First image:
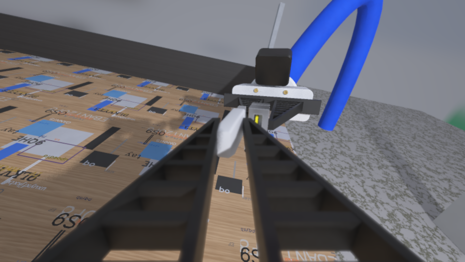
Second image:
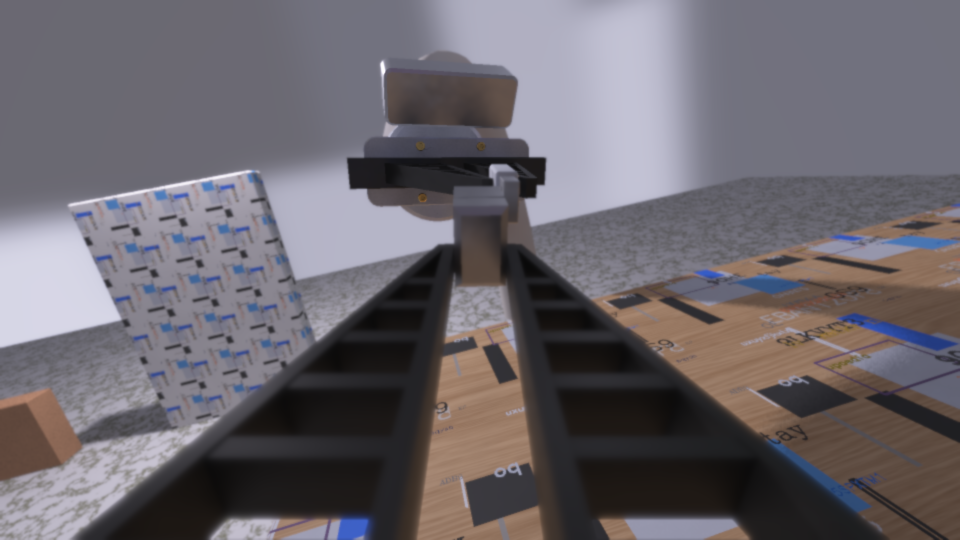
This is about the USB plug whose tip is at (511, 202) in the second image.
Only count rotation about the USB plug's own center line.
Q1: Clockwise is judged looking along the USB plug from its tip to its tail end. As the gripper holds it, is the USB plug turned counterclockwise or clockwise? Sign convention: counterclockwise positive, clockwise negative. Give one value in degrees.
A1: 0.5
